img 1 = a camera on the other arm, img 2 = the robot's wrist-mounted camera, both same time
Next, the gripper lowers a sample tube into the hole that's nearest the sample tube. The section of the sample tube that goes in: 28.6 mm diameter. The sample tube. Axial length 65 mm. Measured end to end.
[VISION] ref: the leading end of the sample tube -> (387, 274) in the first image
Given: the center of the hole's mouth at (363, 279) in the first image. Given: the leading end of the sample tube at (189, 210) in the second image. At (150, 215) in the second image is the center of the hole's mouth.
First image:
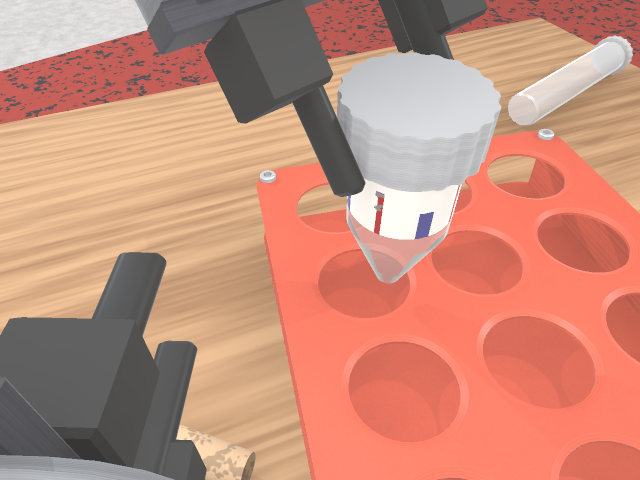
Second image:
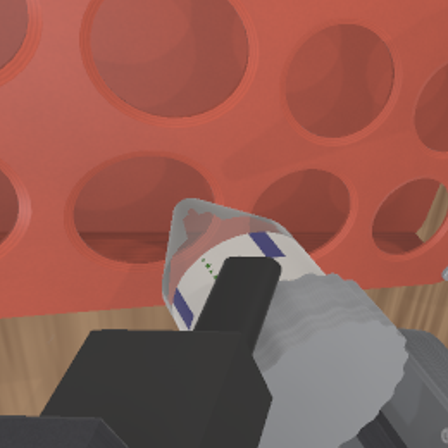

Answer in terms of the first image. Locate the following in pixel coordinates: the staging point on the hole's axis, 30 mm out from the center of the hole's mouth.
(367, 210)
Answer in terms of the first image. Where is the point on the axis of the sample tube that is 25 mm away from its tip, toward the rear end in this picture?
(397, 218)
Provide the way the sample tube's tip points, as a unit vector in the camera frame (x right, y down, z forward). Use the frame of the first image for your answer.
[-0.01, 0.68, 0.74]
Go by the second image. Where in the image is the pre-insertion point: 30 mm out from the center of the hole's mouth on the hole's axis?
(186, 291)
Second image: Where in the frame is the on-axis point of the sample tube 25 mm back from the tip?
(232, 271)
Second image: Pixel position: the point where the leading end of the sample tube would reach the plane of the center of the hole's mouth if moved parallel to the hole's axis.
(180, 195)
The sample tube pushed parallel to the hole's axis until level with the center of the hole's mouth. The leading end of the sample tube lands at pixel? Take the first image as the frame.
(386, 289)
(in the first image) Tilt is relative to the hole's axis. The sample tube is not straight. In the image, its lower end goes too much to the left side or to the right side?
left
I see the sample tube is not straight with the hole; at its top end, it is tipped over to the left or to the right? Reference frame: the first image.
It is tipped to the right.
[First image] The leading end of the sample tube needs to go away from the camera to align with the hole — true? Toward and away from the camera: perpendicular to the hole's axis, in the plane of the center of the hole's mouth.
Yes
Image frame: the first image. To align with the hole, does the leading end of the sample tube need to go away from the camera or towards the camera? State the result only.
Away
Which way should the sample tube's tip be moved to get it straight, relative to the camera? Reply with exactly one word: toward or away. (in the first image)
toward
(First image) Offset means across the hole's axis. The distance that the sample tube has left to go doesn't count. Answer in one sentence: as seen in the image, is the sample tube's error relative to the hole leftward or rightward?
Its error is rightward.
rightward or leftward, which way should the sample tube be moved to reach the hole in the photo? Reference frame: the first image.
leftward
